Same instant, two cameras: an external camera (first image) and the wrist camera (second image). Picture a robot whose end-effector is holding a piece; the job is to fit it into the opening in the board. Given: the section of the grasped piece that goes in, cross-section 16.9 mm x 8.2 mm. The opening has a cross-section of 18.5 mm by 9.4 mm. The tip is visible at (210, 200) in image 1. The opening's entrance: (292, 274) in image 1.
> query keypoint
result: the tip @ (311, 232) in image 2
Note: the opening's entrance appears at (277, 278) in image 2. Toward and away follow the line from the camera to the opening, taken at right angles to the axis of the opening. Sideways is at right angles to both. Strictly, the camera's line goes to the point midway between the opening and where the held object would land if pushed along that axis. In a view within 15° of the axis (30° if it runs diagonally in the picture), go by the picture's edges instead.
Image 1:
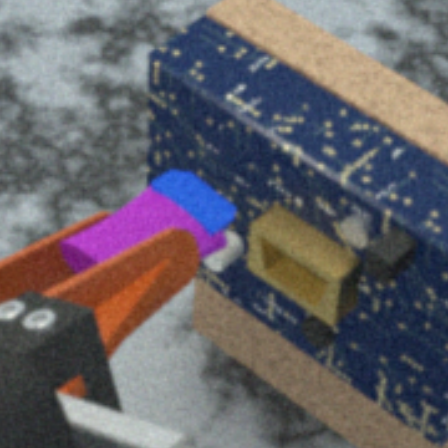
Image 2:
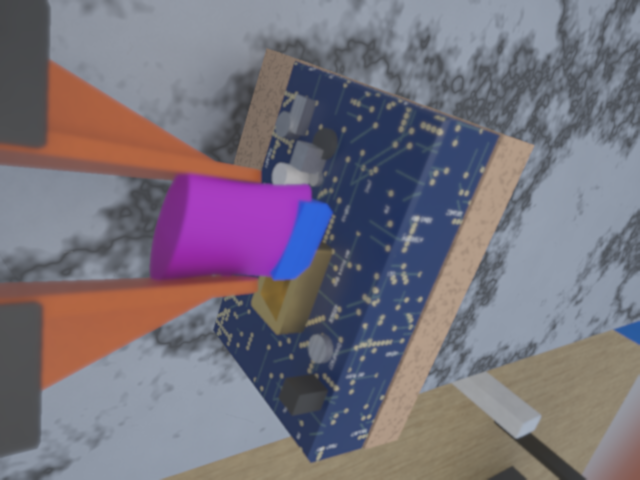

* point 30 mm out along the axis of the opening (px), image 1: (190, 357)
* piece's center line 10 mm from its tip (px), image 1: (176, 223)
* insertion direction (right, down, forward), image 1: [0.68, -0.55, 0.49]
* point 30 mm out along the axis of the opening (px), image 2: (156, 277)
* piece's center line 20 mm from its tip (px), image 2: (230, 230)
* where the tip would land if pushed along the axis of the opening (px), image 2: (331, 233)
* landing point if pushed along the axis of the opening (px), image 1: (229, 186)
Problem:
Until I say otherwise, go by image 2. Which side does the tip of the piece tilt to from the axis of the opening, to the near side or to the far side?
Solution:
far side
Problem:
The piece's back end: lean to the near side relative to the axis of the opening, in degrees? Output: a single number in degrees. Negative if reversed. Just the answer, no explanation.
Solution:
5
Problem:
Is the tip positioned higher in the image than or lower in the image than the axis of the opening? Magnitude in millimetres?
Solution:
higher, 10.4 mm
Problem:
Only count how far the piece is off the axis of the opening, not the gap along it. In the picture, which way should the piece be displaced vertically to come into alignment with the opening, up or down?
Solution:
Down
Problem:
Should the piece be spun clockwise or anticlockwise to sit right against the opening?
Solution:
anticlockwise
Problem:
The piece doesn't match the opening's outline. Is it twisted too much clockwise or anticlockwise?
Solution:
clockwise
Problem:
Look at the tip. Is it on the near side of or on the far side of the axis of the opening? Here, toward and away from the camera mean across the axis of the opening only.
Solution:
near side
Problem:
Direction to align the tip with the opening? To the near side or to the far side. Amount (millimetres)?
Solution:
far side, 19.0 mm
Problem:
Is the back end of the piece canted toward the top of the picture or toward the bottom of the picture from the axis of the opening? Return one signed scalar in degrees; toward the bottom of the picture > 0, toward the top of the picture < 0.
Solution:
2
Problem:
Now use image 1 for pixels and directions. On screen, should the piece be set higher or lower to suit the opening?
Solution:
lower
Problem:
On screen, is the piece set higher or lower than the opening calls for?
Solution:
higher
